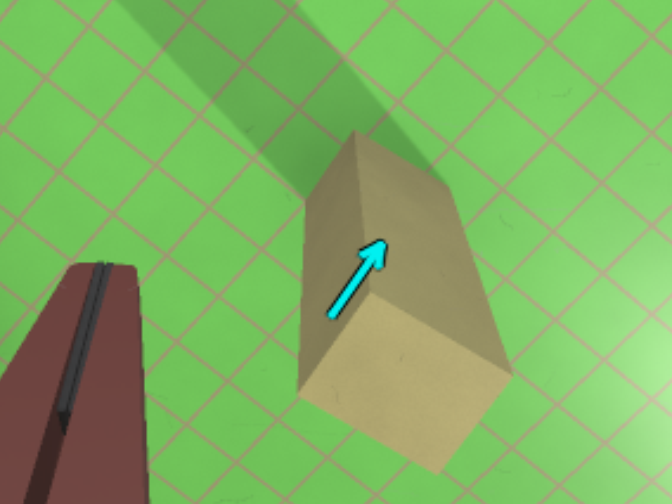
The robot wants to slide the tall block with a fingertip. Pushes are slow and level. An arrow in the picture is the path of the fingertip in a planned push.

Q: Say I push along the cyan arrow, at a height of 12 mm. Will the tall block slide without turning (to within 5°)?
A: No

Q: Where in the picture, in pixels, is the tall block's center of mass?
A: (388, 270)

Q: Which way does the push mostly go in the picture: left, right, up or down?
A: up

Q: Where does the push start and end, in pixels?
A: From (331, 315) to (381, 244)
